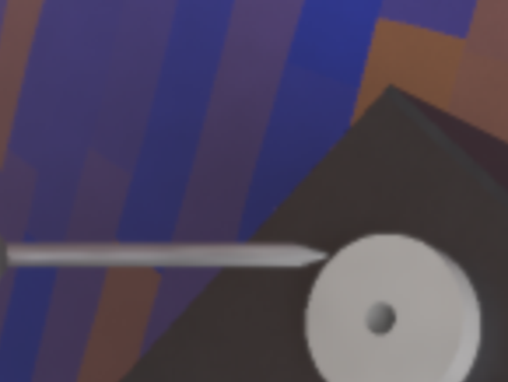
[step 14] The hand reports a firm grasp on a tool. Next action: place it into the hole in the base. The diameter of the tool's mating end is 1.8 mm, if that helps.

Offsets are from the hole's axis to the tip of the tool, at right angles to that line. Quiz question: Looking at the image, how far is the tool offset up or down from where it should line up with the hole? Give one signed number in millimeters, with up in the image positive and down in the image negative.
+3 mm

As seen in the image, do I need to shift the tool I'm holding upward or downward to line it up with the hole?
downward

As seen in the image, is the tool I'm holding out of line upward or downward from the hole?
upward

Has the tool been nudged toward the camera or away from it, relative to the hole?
Away from it

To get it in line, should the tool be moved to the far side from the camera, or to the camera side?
To the camera side, 4 mm.

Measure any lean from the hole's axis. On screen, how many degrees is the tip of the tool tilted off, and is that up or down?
22°, up

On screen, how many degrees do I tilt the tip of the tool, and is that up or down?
22°, down

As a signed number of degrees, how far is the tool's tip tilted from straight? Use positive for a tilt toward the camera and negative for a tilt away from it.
+11°

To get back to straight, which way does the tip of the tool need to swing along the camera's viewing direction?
Away from the camera
